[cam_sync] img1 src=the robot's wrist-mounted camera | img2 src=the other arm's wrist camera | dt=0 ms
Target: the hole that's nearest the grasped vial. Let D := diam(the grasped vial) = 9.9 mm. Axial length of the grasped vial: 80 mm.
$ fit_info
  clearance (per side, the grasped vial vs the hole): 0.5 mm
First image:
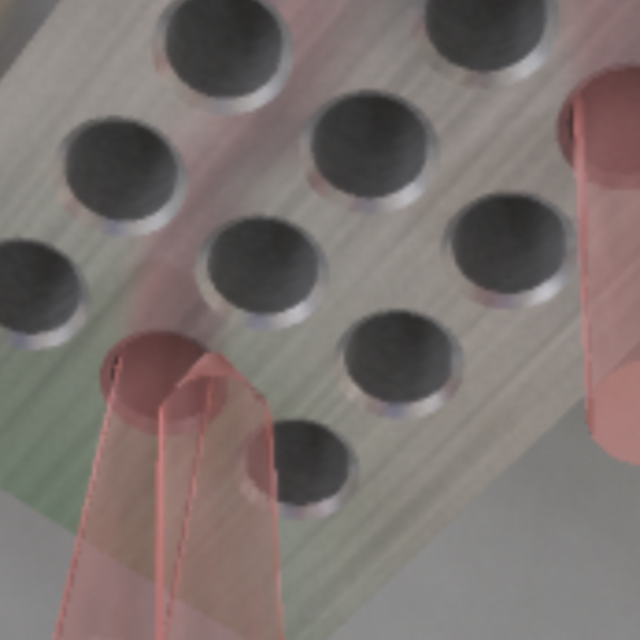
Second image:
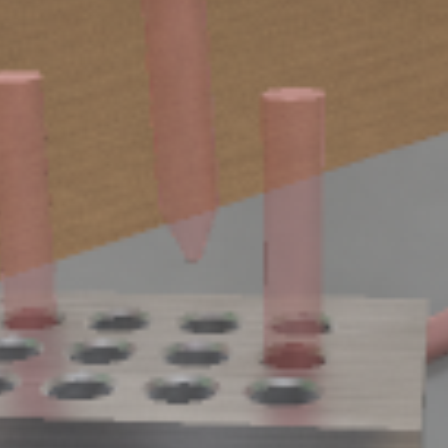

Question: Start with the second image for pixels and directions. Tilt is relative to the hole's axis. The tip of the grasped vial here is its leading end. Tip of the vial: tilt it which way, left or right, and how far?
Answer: 3° to the left
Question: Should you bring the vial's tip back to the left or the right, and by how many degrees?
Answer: The left, 3°
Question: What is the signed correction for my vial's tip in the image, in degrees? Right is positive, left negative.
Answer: -3°
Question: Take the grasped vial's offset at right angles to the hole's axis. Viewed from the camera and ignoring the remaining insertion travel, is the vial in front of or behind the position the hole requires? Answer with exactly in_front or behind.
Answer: in_front
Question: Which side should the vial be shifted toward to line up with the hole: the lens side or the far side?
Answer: the far side
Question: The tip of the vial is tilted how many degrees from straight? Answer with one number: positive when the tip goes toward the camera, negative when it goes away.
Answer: +6°
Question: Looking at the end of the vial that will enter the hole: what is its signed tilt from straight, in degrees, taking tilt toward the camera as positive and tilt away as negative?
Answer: 6°
